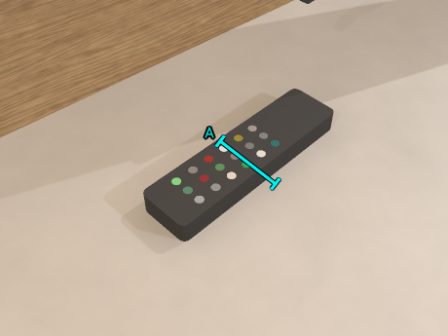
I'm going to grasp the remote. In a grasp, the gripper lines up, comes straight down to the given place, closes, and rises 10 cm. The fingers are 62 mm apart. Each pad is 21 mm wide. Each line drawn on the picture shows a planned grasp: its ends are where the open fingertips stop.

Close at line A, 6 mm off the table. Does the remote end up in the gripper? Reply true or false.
true
